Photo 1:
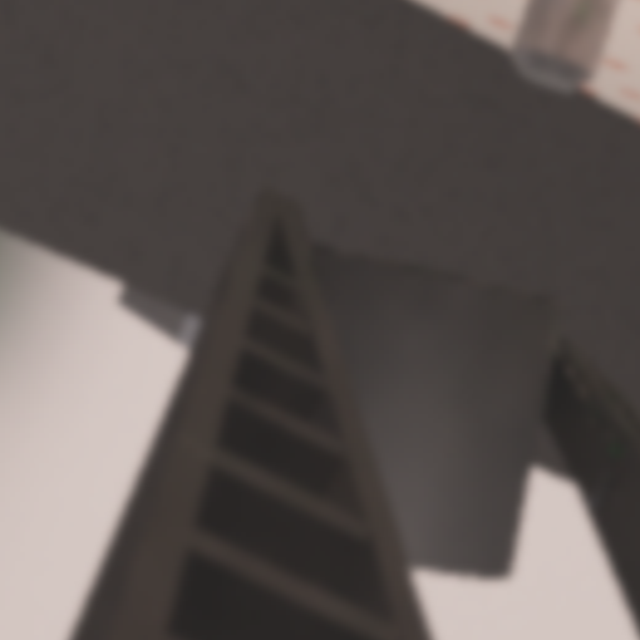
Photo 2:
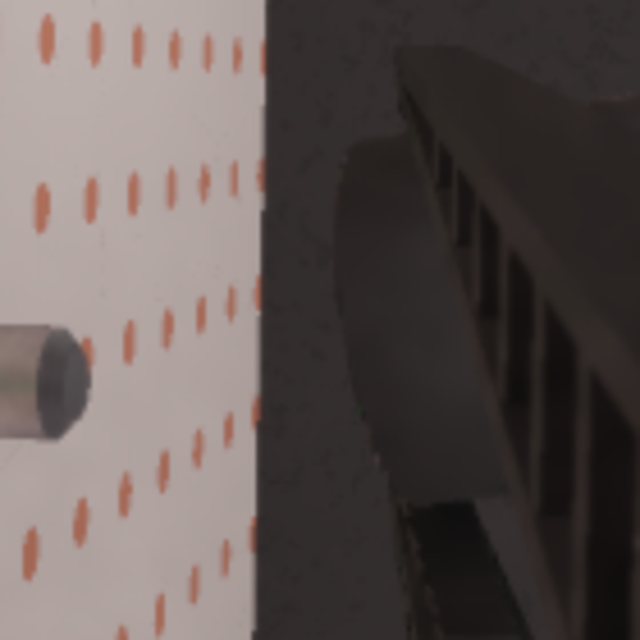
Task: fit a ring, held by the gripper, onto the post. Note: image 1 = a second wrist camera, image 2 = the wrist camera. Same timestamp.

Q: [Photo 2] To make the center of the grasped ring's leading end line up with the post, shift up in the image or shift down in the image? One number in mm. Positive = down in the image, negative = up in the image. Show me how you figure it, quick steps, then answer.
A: Leading end at [387, 318], post at [77, 384]
Gap along the axis ≈ 15.3 mm
Pushed straight on, it lands at [159, 310]
Its miss has a component of 76.3 px up in the image
Scale that way ≈ 16.59 px/mm
Offset = 76.3 / 16.59 = 4.6 mm
Answer: 4.6
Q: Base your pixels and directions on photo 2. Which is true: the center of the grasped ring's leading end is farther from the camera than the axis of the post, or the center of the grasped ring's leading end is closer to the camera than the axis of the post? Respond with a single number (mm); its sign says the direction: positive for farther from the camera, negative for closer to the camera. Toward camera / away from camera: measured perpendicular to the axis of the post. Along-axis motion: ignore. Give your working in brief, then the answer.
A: Photo 2: leading end at [387, 318], post at [77, 384]
Photo 1: leading end at [424, 270], post at [547, 79]
Let g be the gap along the axis, d the offset away from photo 2's camera, and s the offset downward in photo 2
s ≈ -4.6 mm
In photo 2 it looks 19.2 mm out along the axis: 0.92 g + 0.38 d + 0.01 s = 19.2
In photo 1 it looks -4.5 mm across the axis (right is positive): -0.61 d - 0.79 s = -4.5
Solving: g = 15.4 mm, d = 13.3 mm
Answer: 13.3
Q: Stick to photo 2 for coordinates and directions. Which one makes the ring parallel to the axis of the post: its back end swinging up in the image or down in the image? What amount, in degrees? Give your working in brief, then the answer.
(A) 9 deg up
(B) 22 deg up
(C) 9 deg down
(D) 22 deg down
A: Leading end at [387, 318]
10 mm back along its center line: [545, 297]
If it were straight, that would be at [547, 323]
The difference has a component of 26.5 px up in the image
At about 16.79 px/mm, that's 26.5 / 16.79 = 1.6 mm
Its back end leans asin(1.6 / 10) = 9° that way, so its leading end points down in the image
Answer: C
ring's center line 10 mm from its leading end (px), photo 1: [399, 393]
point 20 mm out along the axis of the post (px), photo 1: [463, 334]
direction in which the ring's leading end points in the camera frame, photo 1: [0.22, -0.96, 0.17]
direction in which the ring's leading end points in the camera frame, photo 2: [-0.93, 0.20, 0.32]
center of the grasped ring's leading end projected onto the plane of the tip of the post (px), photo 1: [483, 97]
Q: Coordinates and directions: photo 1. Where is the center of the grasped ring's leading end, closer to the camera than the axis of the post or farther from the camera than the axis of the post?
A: farther
